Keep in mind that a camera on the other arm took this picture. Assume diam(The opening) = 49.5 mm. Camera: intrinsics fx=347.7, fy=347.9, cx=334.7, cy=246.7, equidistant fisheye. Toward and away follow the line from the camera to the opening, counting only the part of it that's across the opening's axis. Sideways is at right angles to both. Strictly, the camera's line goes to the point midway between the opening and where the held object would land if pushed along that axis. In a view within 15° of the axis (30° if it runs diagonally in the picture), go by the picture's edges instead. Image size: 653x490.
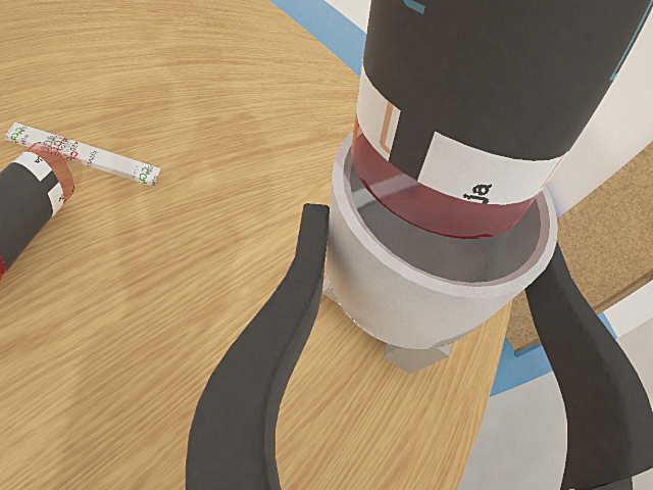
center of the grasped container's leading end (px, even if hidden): (442, 165)
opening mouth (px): (454, 183)
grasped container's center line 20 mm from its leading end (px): (469, 98)
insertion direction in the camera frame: [-0.06, 0.51, 0.86]
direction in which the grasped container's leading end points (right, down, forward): [-0.07, 0.53, 0.85]
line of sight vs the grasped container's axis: 50 degrees

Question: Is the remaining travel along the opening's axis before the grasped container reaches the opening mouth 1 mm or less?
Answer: yes
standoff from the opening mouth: 0.5 mm
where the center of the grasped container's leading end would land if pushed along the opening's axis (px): (441, 167)

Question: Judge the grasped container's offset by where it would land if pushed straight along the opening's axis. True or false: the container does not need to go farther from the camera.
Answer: True

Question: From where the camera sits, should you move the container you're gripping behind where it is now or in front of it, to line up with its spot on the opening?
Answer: In front

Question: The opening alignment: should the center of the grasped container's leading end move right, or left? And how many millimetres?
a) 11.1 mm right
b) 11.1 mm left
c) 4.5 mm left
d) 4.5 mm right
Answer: d

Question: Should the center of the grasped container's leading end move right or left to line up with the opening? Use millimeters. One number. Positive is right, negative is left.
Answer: 4.5
